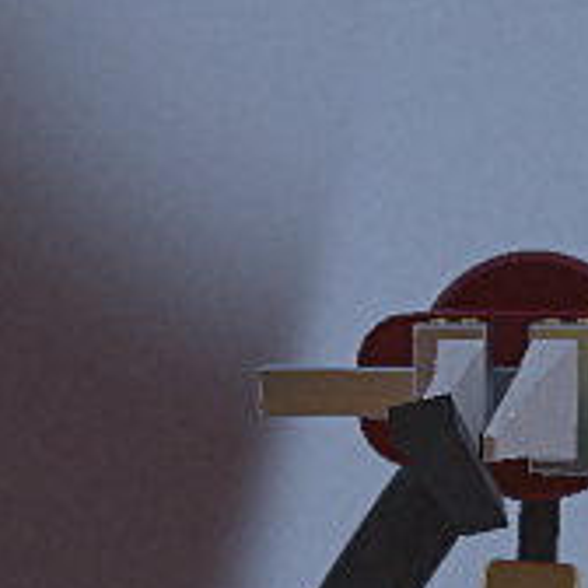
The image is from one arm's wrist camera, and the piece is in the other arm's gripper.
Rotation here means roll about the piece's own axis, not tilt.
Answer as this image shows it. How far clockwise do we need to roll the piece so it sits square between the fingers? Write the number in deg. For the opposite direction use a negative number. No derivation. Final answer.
14
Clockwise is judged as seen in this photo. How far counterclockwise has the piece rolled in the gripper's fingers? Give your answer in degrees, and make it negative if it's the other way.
14
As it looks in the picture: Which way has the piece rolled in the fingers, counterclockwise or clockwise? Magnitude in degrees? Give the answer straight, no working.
14° counterclockwise
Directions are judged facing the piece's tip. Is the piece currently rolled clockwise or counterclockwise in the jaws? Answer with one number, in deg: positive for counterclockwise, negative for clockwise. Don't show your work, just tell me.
14
